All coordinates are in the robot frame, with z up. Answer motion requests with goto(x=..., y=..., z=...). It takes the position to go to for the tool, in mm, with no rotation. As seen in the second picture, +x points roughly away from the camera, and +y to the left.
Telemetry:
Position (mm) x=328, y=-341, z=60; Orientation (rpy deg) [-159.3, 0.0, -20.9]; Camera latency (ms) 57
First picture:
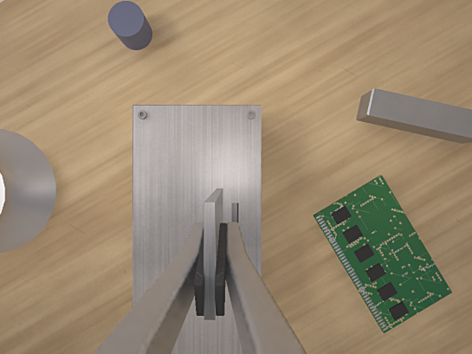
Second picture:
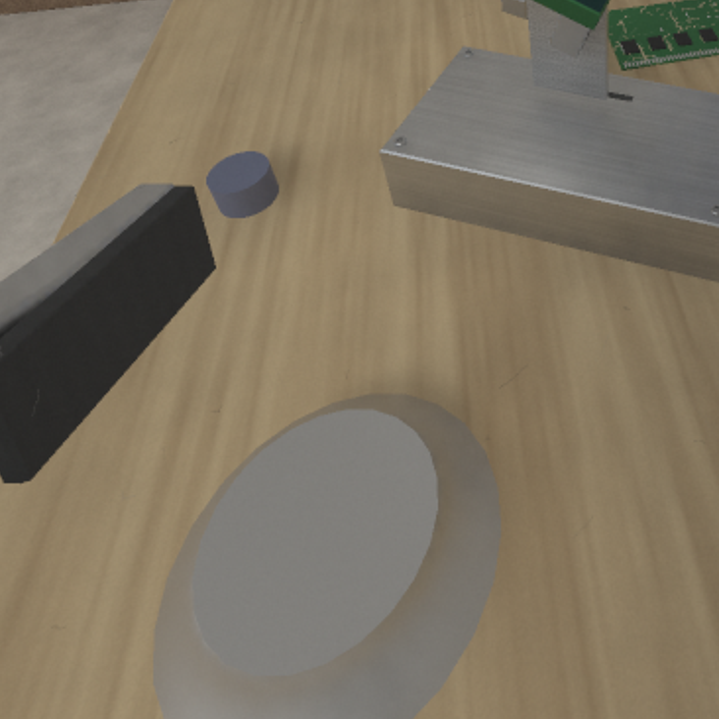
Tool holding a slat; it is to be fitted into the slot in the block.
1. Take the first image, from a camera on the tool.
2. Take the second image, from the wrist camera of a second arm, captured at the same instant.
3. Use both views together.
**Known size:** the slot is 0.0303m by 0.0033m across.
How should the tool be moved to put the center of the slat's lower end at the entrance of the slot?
goto(x=332, y=-351, z=55)
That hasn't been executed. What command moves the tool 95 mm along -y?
goto(x=328, y=-436, z=60)
